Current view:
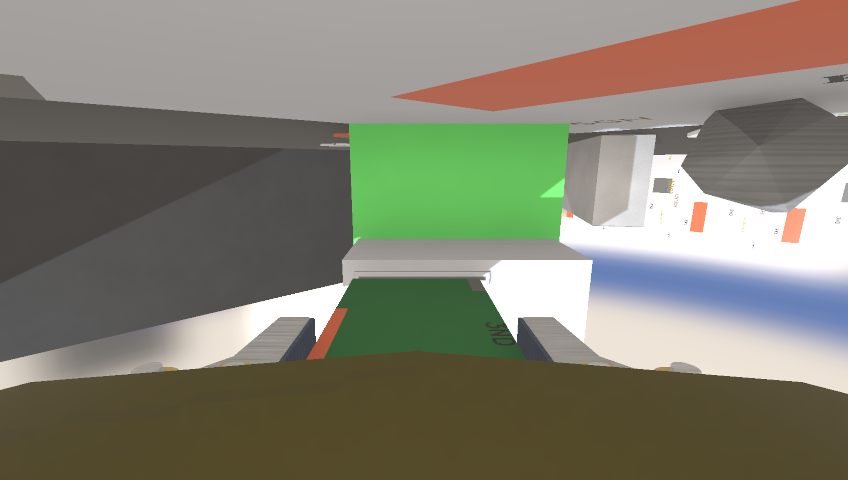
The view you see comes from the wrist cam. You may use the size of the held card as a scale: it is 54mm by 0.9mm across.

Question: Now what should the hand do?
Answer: Move the held card 2.7 mm to the right. Then slide it straight in.
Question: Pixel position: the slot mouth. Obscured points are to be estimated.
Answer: (422, 278)
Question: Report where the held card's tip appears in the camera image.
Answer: (415, 279)
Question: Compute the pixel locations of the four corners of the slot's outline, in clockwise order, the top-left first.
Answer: (359, 276), (484, 276), (484, 280), (359, 280)
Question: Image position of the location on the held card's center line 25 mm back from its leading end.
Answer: (416, 300)
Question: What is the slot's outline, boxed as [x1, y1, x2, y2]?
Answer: [359, 276, 484, 280]
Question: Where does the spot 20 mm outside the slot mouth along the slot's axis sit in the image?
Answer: (422, 294)
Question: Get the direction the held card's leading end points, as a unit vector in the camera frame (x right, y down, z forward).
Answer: [0.00, -0.20, 0.98]
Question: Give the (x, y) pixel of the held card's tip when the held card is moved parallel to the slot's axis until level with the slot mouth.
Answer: (415, 278)
